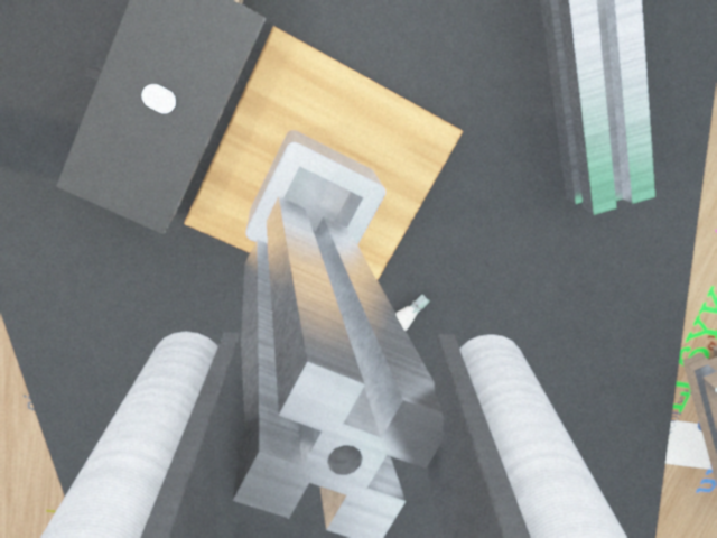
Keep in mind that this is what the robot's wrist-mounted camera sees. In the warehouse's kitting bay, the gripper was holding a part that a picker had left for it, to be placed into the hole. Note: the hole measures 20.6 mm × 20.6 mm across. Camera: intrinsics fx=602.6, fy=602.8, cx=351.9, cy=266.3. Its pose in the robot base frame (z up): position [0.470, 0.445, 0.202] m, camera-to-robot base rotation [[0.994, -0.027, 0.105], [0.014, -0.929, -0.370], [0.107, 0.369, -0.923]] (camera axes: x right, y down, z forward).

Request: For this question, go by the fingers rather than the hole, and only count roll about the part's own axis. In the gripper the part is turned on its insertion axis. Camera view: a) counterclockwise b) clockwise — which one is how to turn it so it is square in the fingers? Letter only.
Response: a
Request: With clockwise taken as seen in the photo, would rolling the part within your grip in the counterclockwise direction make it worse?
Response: No
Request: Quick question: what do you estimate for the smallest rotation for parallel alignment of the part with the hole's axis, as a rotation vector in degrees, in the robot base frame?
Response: [3, -2, 0]
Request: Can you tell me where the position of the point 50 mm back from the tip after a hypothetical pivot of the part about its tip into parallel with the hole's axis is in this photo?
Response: (302, 338)
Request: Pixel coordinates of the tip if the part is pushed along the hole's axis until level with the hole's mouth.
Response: (295, 223)
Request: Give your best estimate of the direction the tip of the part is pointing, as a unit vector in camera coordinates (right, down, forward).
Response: [-0.15, -0.32, 0.94]
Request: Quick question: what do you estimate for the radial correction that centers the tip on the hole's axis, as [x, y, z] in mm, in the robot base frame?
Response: [5.9, 3.0, 0.0]
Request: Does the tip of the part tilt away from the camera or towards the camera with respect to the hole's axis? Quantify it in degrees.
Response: away, 2.8°
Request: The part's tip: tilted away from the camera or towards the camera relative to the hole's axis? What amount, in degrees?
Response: away, 2.8°
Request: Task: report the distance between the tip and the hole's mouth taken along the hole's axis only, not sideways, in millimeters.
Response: 19.0 mm
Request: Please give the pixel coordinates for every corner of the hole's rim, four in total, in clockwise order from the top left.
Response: (299, 165), (363, 197), (331, 257), (267, 229)
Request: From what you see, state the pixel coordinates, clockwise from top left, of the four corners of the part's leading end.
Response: (278, 195), (348, 228), (313, 293), (244, 263)
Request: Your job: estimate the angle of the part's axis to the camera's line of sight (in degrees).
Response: 17.0°
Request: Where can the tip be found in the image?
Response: (296, 246)
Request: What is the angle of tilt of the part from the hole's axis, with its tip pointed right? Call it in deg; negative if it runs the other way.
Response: -2.8
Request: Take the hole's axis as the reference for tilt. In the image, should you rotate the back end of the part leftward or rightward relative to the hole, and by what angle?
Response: Leftward, 2.8°
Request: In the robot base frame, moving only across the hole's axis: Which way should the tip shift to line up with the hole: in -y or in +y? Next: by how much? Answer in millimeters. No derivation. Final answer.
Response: +y, 3.0 mm
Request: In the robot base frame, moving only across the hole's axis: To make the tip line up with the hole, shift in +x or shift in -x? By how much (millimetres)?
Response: +x, 5.9 mm
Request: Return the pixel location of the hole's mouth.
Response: (315, 213)
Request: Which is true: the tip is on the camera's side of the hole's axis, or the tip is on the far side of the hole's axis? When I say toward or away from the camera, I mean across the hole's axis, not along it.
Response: far side
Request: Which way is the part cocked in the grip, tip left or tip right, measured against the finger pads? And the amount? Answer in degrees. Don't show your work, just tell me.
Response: left, 7.8°
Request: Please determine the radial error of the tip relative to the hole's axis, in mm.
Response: 6.7 mm
